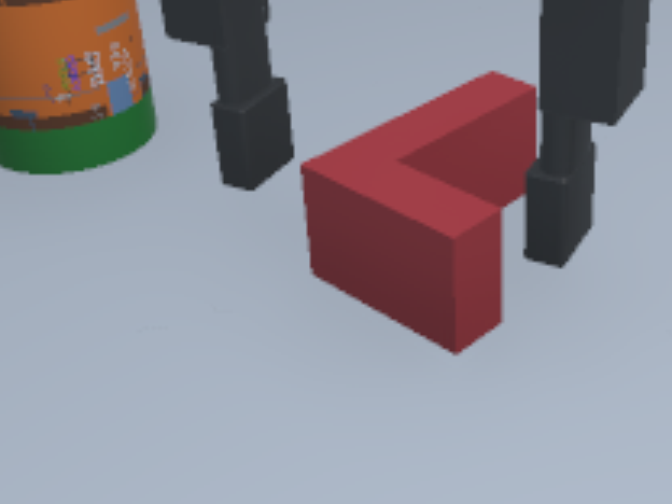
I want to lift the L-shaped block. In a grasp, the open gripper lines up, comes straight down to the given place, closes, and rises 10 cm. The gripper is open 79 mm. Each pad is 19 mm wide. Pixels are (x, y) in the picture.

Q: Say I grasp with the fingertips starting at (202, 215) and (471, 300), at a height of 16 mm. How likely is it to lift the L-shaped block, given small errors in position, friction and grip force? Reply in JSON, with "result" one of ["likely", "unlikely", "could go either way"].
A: {"result": "unlikely"}
